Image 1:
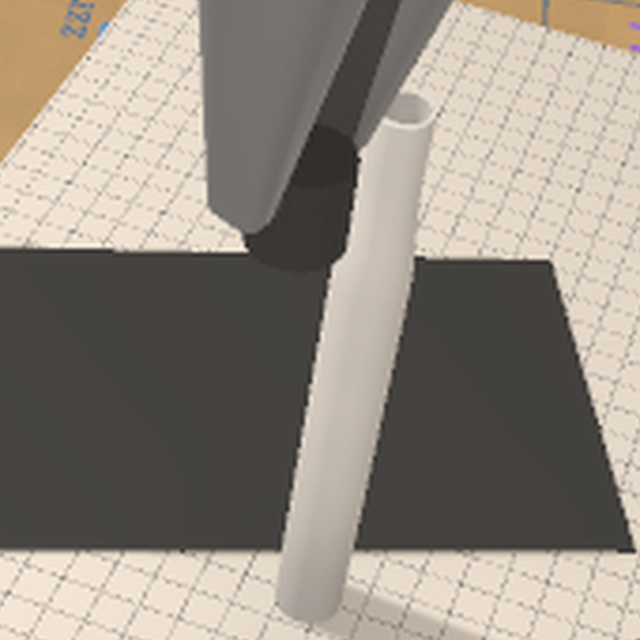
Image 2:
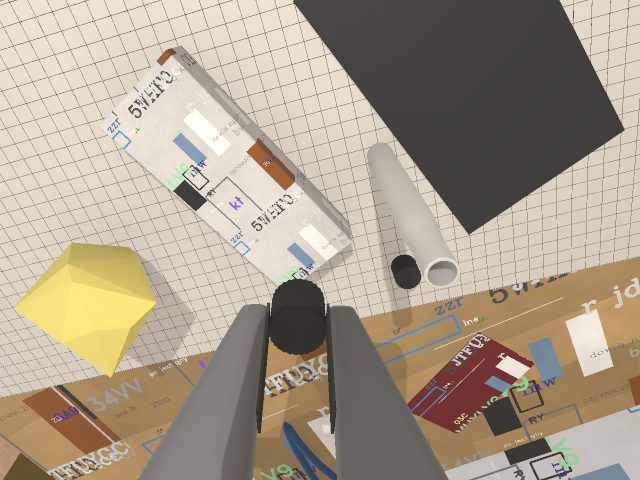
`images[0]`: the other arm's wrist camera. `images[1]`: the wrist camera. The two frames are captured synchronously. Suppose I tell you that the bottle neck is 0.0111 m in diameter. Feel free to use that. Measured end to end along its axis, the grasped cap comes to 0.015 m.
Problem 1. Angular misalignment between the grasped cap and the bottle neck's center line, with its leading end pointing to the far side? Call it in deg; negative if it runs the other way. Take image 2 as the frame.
1.3
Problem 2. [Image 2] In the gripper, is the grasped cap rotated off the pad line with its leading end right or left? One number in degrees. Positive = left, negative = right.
0.0
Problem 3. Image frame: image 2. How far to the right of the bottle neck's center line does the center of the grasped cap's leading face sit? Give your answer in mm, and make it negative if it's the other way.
-44.4
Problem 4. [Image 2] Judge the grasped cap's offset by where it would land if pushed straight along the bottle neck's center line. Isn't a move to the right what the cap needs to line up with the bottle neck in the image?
Yes
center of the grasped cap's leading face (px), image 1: (294, 238)
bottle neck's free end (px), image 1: (404, 107)
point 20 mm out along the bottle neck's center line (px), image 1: (425, 3)
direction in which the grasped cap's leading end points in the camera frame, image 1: [-0.09, 0.69, 0.72]
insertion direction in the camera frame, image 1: [-0.11, 0.68, 0.73]
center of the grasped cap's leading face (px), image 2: (298, 300)
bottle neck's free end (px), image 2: (442, 273)
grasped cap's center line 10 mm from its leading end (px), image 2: (298, 320)
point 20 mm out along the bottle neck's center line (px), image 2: (463, 313)
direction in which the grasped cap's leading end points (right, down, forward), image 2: [-0.02, -0.44, 0.90]
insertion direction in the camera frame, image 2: [-0.02, -0.46, 0.89]
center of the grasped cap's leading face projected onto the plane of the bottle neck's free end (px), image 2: (298, 294)
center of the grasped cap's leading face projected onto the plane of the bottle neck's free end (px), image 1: (291, 256)
